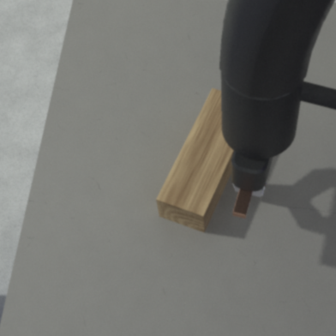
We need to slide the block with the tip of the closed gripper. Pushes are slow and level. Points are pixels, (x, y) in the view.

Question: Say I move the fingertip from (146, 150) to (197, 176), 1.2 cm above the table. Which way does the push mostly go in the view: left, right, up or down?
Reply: right

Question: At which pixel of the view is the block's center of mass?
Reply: (208, 157)

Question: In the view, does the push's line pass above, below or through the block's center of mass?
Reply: Below it

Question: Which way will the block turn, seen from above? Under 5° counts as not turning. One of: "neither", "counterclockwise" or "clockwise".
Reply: counterclockwise
